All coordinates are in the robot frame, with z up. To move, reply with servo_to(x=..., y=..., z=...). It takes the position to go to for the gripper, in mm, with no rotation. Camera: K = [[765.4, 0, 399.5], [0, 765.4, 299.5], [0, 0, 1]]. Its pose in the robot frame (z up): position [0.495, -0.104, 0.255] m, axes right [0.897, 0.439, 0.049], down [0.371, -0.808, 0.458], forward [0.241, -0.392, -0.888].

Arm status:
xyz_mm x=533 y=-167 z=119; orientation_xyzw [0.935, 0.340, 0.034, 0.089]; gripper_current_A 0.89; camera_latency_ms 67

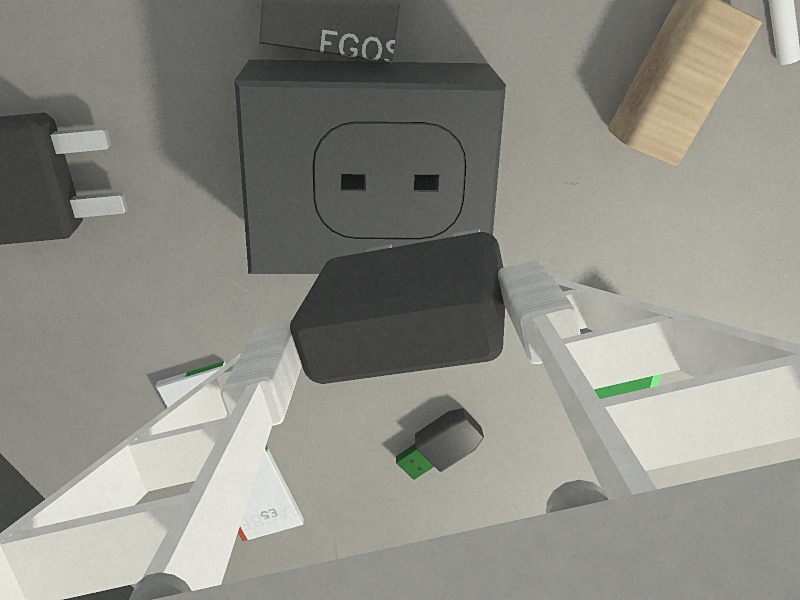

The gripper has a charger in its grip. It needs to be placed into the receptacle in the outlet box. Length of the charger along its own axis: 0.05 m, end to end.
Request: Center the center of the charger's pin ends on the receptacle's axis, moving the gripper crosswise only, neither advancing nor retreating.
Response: servo_to(x=527, y=-170, z=119)
